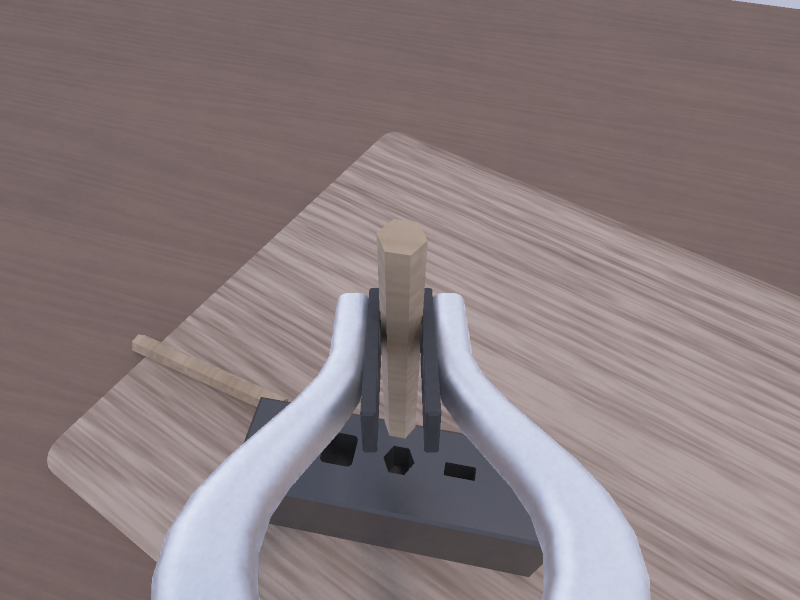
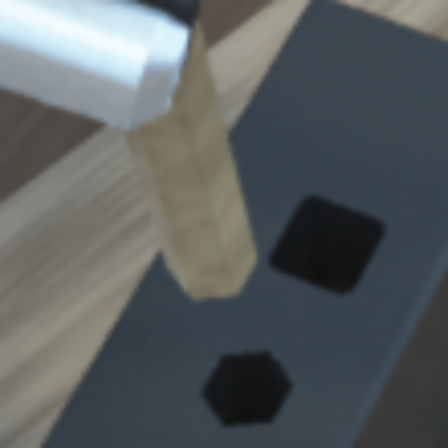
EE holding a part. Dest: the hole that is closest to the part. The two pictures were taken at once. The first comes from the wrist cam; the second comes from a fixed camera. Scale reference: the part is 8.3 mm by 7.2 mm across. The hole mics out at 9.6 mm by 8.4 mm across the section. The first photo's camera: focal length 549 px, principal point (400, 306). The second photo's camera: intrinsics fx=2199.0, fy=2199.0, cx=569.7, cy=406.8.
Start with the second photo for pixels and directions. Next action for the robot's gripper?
It's lined up and straight, so slide it straight in.
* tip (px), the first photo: (399, 424)
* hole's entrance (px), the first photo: (398, 459)
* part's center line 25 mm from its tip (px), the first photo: (400, 379)
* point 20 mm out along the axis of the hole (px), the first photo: (398, 433)
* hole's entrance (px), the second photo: (246, 387)
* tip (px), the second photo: (212, 263)
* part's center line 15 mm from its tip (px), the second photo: (188, 176)
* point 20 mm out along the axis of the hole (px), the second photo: (219, 292)
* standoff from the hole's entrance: 25.8 mm
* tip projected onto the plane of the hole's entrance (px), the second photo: (247, 390)
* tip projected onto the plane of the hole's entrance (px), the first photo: (399, 459)
